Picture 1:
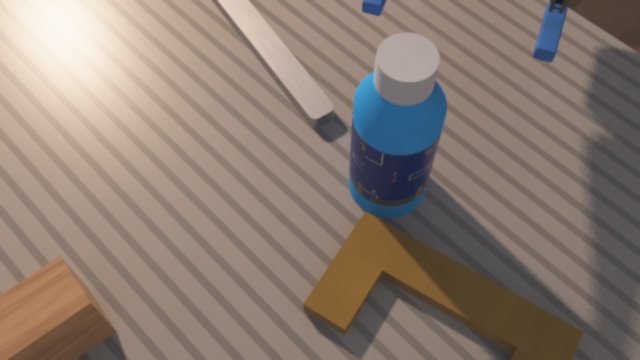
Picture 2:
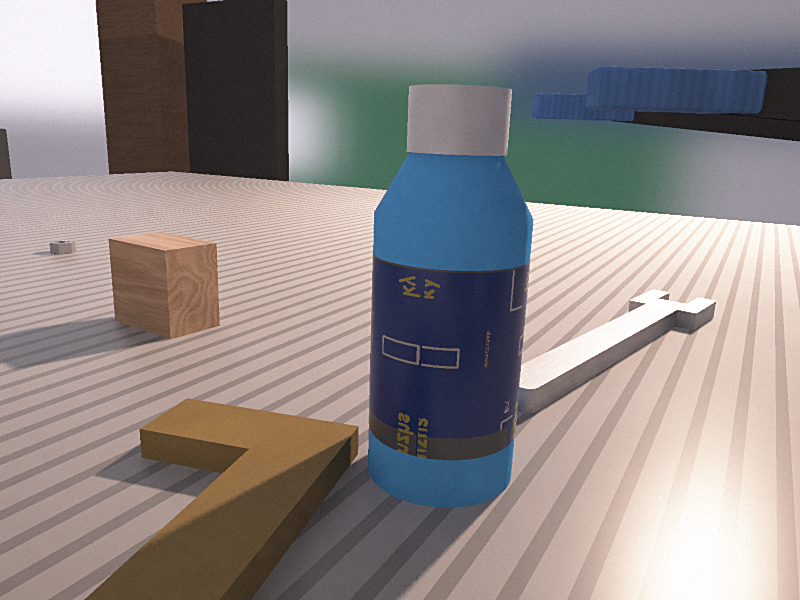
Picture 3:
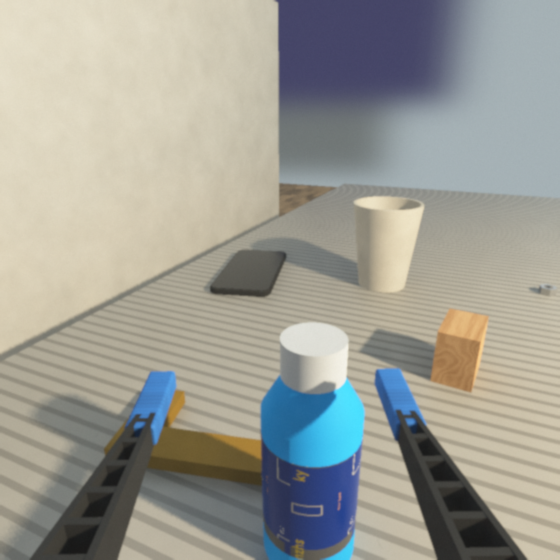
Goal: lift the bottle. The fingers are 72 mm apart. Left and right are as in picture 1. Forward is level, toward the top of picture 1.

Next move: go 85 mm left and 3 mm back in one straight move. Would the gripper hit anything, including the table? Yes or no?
Yes
